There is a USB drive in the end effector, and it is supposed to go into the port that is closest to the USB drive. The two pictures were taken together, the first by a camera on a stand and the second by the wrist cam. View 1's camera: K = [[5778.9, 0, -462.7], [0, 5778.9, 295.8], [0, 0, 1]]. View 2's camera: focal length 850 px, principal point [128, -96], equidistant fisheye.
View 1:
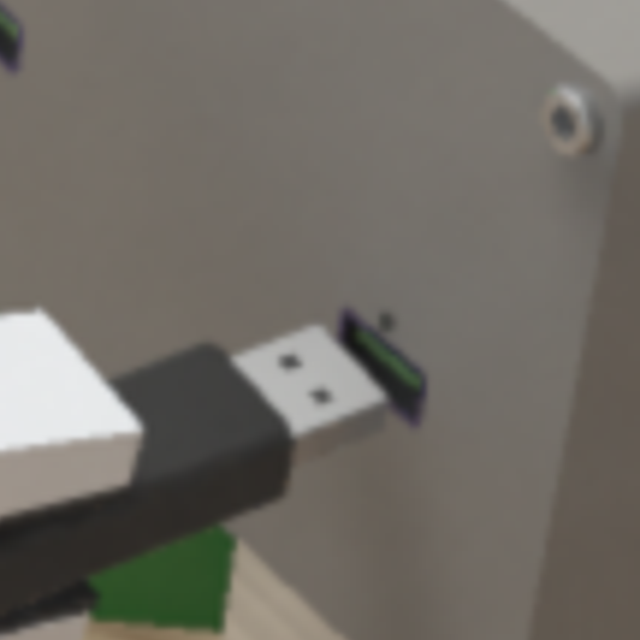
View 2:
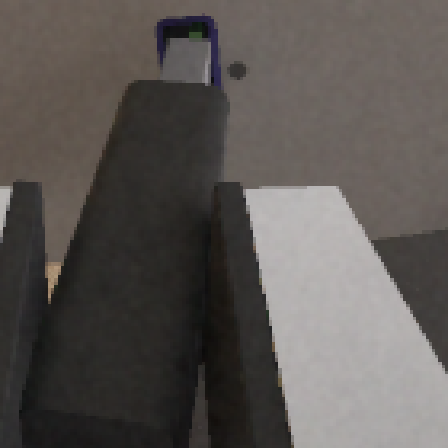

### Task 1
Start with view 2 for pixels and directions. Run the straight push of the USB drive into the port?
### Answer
Not yet. Tilt the USB drive's back end 6° right, pivoting on its leading end. Roll it 7° counterclockwise, as seen from its back end. Then guide it straight in.
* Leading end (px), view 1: [352, 376]
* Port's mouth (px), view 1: [380, 367]
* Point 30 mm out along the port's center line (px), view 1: [122, 443]
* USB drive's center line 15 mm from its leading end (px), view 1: [222, 428]
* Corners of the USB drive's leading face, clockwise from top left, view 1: [318, 321], [390, 398], [385, 431], [314, 355]
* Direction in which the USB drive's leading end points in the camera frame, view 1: [0.87, -0.32, 0.36]
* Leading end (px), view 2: [188, 87]
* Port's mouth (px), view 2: [190, 74]
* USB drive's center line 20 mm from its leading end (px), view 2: [163, 199]
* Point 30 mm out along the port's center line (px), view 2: [192, 248]
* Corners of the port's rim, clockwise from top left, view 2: [161, 25], [208, 21], [217, 119], [173, 123]
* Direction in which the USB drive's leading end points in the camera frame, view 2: [0.17, -0.30, 0.94]
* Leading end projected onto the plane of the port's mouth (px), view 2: [188, 73]
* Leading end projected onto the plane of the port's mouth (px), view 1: [379, 368]
